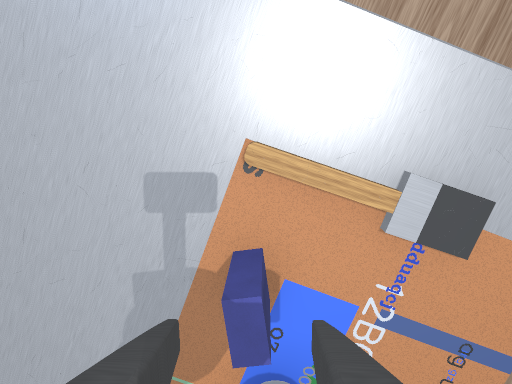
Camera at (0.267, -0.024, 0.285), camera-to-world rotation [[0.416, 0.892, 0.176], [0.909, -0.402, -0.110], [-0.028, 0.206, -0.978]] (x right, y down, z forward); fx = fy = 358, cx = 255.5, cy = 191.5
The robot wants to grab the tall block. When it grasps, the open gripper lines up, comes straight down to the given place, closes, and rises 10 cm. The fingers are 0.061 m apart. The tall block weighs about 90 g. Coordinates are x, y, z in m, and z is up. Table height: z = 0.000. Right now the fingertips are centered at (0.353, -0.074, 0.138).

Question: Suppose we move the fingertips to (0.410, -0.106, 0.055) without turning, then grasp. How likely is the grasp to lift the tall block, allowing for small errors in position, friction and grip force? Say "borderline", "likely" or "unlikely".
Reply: likely

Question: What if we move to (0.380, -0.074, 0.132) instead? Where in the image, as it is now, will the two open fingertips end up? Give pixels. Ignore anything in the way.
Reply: (206, 371) and (331, 373)

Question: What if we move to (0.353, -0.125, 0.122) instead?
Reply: (99, 351) and (216, 352)

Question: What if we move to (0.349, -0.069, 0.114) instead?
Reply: (193, 298) and (310, 298)

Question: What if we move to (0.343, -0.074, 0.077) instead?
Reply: (195, 262) and (292, 262)
